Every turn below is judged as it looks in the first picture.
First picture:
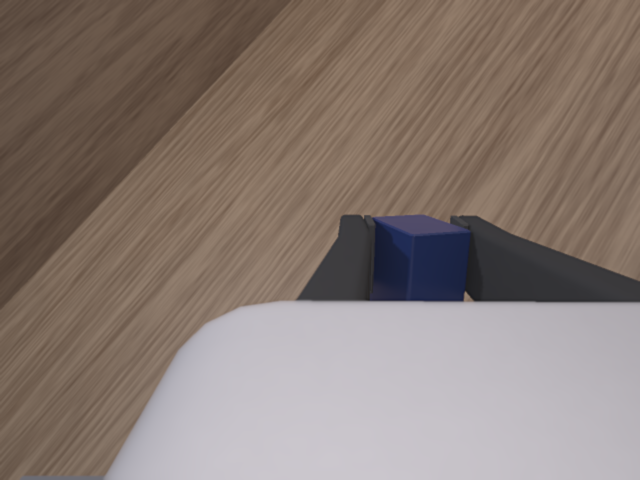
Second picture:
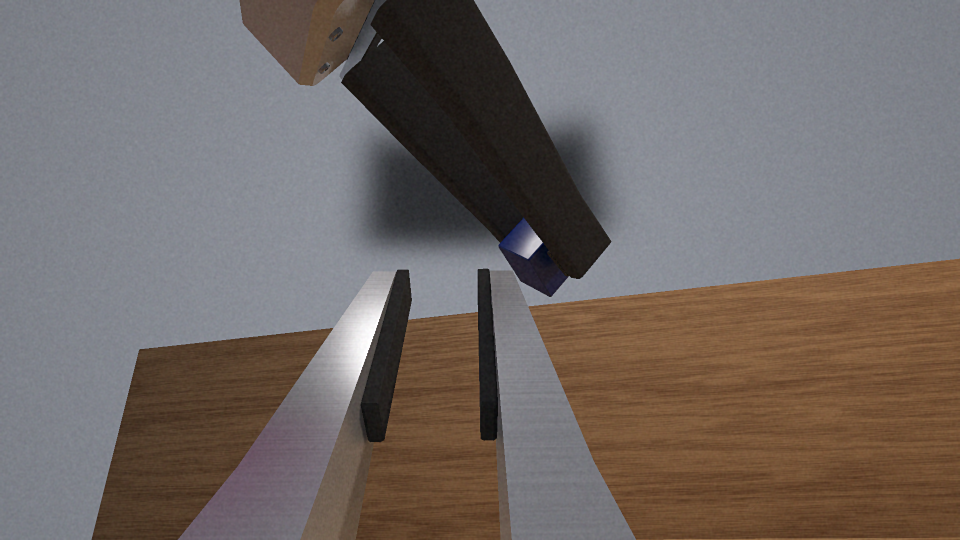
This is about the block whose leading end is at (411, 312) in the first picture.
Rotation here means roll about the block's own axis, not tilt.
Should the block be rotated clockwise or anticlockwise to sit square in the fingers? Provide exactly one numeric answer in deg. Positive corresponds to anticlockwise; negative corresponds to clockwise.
-20

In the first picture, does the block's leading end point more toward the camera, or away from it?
away

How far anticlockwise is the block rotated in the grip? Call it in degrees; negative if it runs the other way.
+20
